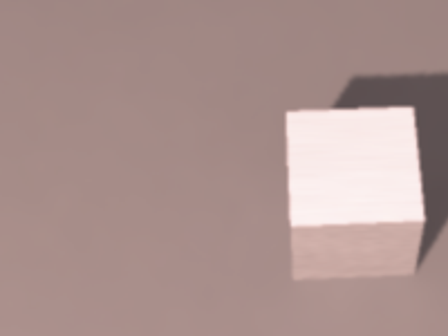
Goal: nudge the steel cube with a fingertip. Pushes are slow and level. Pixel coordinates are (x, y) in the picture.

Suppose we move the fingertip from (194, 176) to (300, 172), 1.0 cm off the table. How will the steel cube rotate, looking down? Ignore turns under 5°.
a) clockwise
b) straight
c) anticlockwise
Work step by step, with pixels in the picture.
In the picture, it goes mostly right.
The center of mass is at (351, 195). Projected to the push's height, it's at (351, 206).
The push's line passes above the center of mass.
Pushing right, above the center of mass, turns it clockwise.
Answer: a
